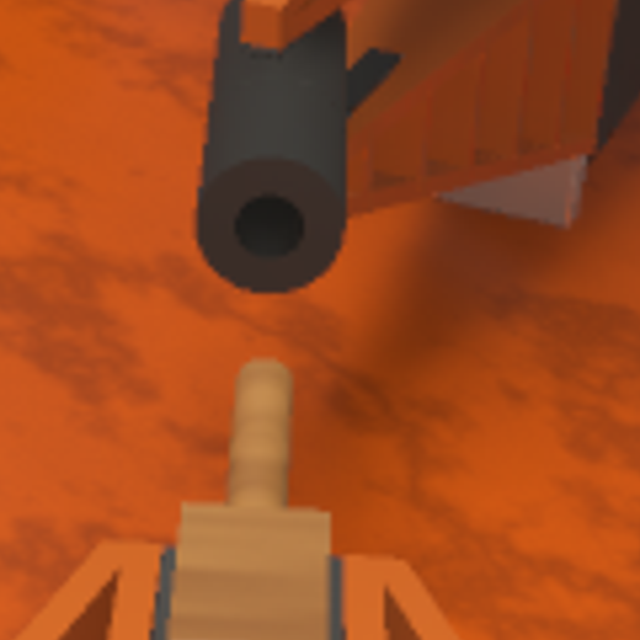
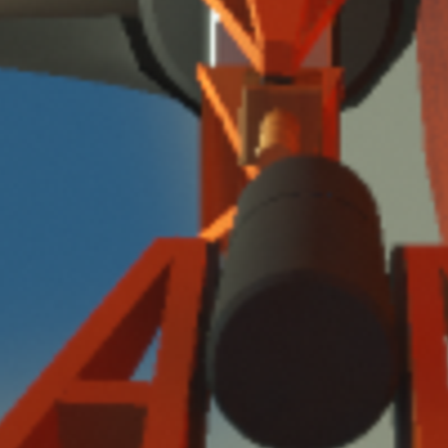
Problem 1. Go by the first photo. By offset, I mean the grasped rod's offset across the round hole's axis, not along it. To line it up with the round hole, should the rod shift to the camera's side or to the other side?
the other side

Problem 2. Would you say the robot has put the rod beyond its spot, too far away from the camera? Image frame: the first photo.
No

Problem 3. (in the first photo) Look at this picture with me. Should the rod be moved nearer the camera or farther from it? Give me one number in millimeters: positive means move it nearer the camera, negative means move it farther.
-3.7 mm
